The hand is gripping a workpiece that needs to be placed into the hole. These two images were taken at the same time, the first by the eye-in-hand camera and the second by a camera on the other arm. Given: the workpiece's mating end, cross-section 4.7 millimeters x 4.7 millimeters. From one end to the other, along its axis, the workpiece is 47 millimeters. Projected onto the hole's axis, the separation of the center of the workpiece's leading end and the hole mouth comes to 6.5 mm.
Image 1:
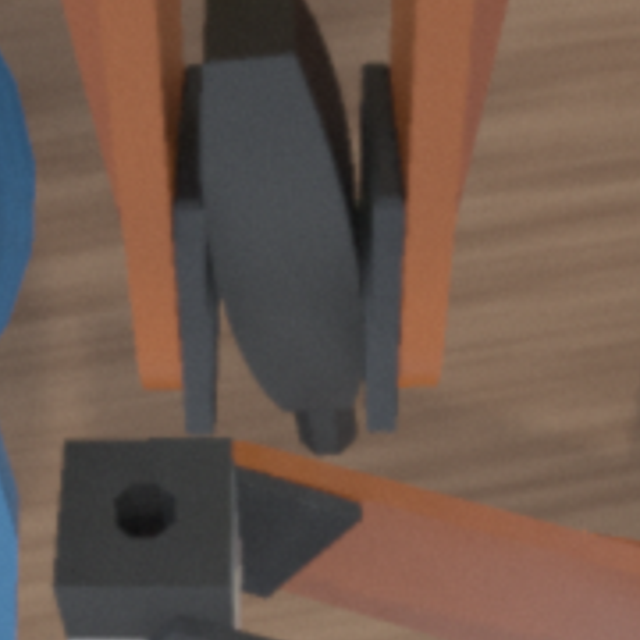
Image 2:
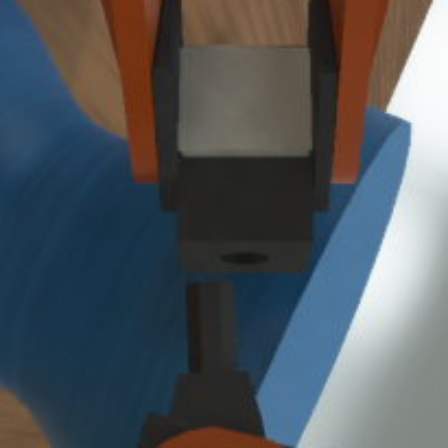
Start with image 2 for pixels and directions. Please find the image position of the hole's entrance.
x=245, y=258

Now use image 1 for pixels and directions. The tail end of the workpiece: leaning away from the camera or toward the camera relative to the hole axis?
Toward

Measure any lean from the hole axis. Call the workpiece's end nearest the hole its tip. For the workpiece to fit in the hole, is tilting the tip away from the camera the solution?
No

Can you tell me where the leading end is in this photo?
x=328, y=432

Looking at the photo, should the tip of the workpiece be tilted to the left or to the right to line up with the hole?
To the left.

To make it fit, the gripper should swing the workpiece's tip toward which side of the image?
Left

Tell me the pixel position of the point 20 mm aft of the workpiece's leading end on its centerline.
x=301, y=288

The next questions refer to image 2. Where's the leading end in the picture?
x=209, y=283

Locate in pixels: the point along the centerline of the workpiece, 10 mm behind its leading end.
x=214, y=385

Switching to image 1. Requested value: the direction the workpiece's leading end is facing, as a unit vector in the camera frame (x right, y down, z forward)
[0.12, 0.53, 0.84]

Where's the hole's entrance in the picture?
x=144, y=510

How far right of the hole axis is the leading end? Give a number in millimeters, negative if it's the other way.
16

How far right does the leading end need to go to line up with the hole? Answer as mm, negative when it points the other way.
-16

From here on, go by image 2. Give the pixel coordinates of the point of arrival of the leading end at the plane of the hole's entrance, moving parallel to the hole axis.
x=210, y=220

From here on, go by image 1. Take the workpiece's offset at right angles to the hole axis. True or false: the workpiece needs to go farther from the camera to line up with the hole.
False

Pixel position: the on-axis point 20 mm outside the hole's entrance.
x=122, y=371

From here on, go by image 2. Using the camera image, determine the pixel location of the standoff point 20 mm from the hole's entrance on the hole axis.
x=245, y=432

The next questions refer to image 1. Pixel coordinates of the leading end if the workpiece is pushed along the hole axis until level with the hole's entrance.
x=327, y=474
